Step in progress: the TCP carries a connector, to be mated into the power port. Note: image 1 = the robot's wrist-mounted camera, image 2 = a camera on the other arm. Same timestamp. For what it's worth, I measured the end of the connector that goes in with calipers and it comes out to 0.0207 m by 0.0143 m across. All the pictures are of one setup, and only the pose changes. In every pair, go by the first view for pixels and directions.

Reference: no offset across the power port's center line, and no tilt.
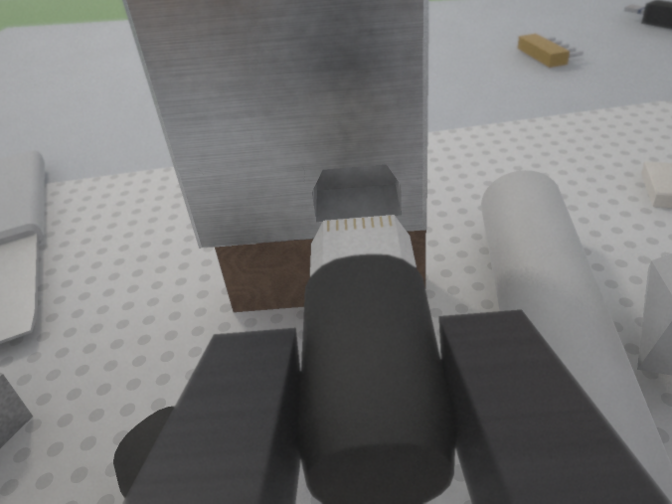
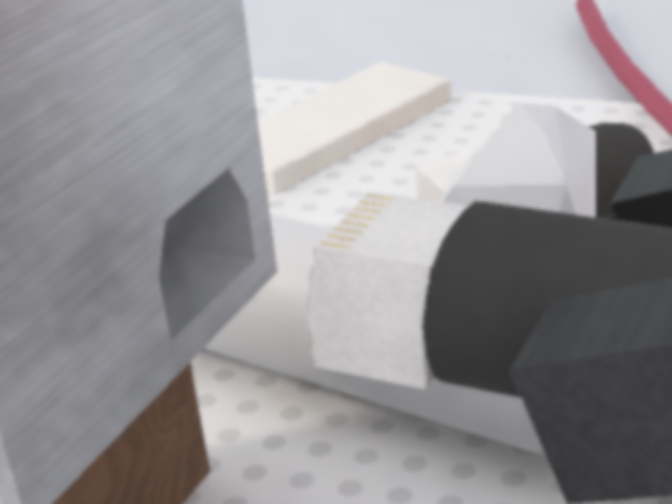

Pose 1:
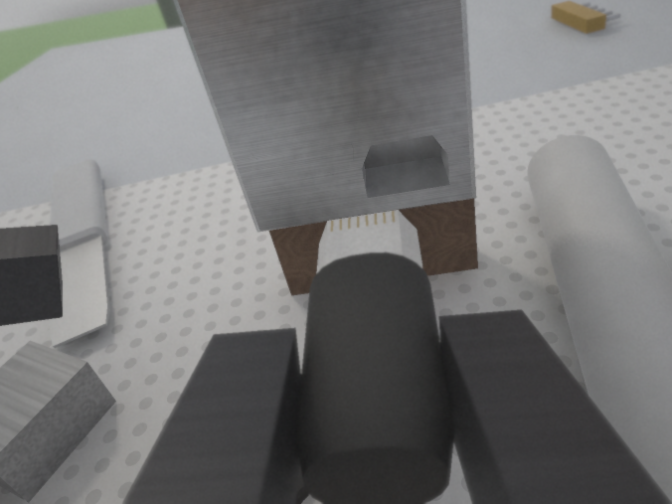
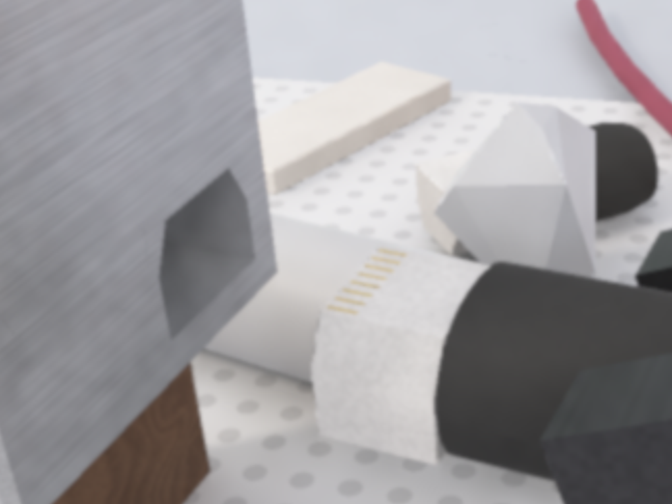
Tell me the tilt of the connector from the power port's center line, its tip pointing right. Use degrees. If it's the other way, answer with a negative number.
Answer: 2
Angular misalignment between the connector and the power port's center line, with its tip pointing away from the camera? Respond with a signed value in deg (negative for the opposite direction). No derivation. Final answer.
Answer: -1
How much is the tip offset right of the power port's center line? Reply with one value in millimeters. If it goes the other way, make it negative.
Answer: -10.5
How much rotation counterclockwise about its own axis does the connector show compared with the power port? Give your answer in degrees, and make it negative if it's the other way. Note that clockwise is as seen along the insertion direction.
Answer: 1
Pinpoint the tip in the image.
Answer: (368,241)
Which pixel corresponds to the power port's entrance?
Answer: (405,166)
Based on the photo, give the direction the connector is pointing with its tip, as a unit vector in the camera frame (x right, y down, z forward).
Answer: [0.00, -0.59, 0.81]
